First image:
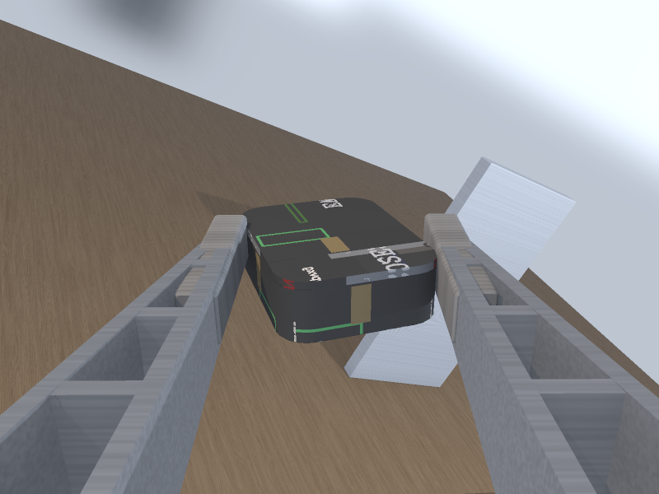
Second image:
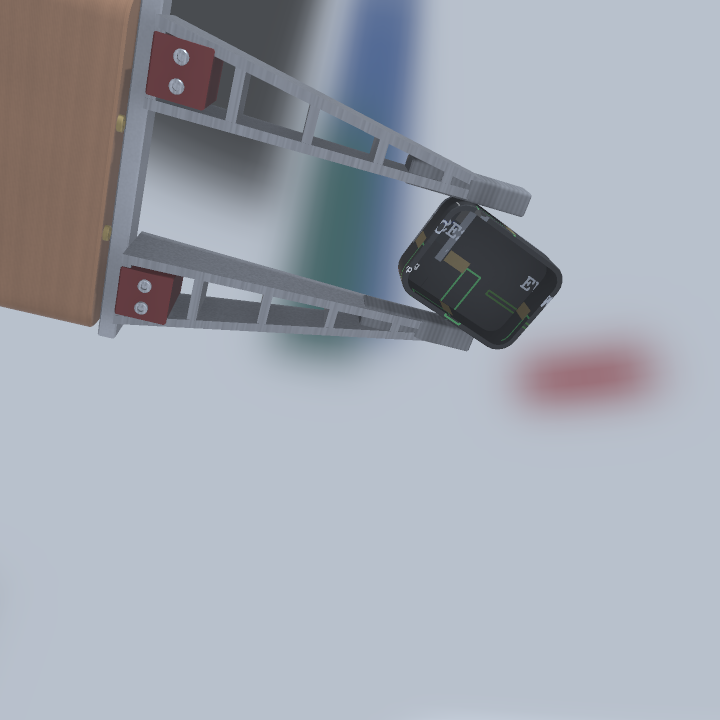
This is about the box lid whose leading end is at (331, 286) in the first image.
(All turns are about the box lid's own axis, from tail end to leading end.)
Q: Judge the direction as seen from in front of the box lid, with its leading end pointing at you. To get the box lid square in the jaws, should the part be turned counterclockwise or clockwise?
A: counterclockwise
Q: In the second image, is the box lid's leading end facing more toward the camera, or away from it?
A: toward
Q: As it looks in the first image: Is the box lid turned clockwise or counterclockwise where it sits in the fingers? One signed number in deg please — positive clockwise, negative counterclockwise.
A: -19
